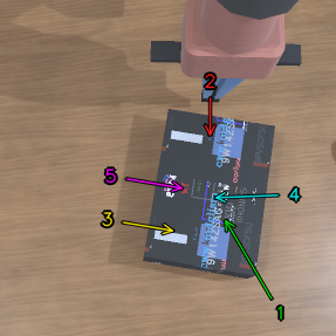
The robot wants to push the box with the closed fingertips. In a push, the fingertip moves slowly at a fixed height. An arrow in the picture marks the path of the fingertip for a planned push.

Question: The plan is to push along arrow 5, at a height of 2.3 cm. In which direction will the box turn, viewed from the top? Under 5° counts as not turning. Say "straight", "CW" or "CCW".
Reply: straight
